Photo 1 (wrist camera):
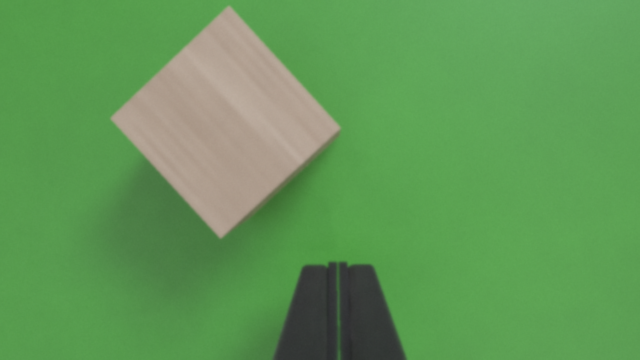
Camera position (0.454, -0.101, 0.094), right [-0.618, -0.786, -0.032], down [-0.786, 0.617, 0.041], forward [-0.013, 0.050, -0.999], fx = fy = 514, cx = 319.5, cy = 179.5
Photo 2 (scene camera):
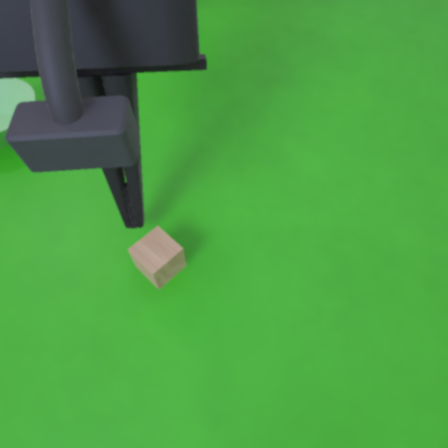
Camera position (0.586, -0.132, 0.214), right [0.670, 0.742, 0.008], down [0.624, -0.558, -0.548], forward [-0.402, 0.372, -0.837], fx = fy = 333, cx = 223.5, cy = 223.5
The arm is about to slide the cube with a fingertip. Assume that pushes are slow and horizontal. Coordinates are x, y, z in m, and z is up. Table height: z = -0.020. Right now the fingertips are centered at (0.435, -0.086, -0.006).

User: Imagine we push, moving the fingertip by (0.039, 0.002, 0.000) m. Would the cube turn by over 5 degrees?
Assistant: Yes

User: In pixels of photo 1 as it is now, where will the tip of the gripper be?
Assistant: (203, 129)

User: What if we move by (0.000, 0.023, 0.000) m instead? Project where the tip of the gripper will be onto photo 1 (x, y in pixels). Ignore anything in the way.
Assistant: (246, 350)
